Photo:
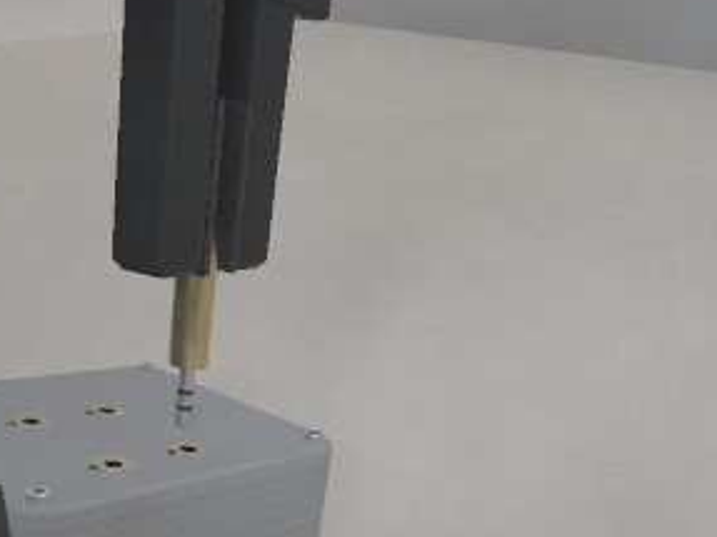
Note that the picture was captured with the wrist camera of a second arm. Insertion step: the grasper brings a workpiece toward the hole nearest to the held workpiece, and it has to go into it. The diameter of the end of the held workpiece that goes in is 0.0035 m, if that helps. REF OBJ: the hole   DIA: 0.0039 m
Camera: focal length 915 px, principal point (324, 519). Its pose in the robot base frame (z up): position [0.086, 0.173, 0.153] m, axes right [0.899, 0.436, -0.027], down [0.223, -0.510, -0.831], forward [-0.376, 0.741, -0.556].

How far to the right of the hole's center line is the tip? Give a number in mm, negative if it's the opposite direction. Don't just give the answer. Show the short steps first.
Tip at (182, 426), hole at (188, 449)
Gap along the axis ≈ 5.0 mm
Pushed straight in, it lands at (180, 448)
Its miss has a component of 7.4 px left
Scale that way ≈ 4.65 px/mm
Offset = 7.4 / 4.65 = 1.6 mm
=> -1.6
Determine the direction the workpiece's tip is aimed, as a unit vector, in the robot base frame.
[-0.09, -0.21, -0.97]
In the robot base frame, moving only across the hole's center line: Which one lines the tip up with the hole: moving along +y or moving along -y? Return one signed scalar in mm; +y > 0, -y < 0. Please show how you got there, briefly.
Move right ≈ 1.6 mm, along [0.84, 0.50, -0.18]
Move to the far side ≈ 0.1 mm, along [-0.53, 0.83, -0.17]
y: 1.6 × 0.5 + 0.1 × 0.83 = 0.9 mm
=> +0.9
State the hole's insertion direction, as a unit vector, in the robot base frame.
[-0.07, -0.24, -0.97]
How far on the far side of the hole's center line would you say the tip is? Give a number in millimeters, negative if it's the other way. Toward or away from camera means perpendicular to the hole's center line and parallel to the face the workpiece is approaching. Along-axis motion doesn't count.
-0.1
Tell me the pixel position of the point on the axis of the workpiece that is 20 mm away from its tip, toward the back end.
(190, 335)
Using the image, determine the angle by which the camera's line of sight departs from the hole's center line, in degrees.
71
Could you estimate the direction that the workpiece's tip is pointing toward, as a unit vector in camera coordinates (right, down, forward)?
[-0.15, 0.90, 0.42]
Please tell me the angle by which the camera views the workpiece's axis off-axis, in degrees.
70
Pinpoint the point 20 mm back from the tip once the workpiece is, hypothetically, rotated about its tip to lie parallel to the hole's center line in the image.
(190, 335)
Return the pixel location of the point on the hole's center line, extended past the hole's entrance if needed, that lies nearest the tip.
(190, 427)
